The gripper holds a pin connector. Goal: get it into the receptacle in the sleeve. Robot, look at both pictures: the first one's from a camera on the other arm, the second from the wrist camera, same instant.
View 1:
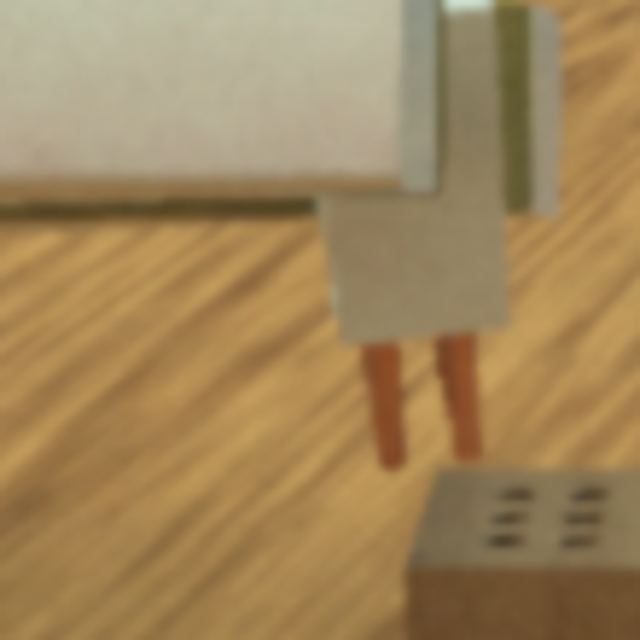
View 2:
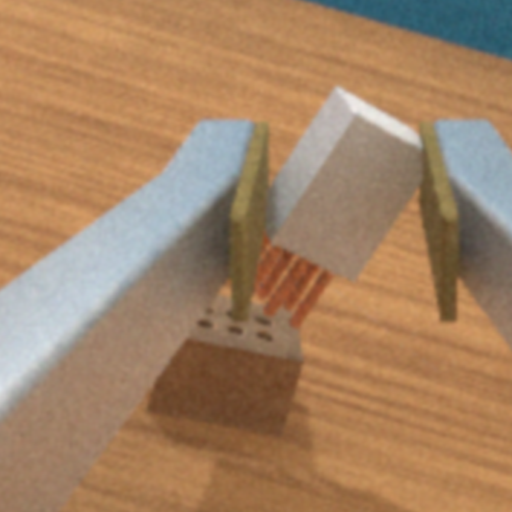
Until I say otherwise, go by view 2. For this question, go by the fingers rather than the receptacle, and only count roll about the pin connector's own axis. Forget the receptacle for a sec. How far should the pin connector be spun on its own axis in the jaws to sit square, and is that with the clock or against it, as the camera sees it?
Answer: 20 degrees with the clock
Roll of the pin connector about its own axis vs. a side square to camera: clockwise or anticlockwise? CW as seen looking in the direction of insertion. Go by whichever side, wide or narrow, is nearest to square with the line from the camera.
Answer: Anticlockwise
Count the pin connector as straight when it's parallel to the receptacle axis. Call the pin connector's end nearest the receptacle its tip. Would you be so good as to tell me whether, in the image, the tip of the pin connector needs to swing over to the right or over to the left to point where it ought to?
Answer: It needs to swing 17° over to the right.
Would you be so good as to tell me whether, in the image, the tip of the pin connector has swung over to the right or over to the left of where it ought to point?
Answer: It has swung 17° over to the left.
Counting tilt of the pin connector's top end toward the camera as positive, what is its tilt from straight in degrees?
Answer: -3°
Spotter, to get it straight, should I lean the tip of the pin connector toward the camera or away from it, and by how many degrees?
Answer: Away from the camera, 3°
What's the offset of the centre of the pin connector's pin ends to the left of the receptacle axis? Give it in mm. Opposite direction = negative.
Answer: -3.7
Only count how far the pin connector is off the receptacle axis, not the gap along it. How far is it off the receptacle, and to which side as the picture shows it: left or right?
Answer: 3.7 mm to the right
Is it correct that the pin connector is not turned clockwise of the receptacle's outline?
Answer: Yes
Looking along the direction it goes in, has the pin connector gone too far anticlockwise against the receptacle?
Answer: Yes
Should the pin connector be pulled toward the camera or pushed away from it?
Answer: pushed
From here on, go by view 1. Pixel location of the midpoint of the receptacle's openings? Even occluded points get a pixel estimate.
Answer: [546, 515]
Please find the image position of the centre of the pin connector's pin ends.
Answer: [422, 417]
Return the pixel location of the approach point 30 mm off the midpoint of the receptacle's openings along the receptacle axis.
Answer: [539, 91]
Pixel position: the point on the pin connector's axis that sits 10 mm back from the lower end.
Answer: [413, 294]
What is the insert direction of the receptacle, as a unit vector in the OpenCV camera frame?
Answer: [0.06, 0.95, 0.30]
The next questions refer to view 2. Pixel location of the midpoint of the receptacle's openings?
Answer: [235, 321]
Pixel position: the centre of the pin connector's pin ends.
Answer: [264, 304]
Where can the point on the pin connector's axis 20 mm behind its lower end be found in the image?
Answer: [332, 202]
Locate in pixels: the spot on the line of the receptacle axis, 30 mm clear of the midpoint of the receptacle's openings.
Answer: [282, 155]
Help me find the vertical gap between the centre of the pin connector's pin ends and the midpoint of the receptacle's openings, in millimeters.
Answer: 7.9
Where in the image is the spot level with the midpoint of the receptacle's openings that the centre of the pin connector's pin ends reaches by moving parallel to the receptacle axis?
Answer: [251, 349]
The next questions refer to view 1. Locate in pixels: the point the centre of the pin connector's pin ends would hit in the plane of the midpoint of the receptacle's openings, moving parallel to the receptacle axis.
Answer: [425, 525]
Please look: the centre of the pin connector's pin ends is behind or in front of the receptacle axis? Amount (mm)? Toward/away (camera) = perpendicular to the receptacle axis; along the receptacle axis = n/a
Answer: 1.7 mm in front
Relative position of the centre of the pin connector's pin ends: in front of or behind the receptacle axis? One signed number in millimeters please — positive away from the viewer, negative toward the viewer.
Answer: -1.7
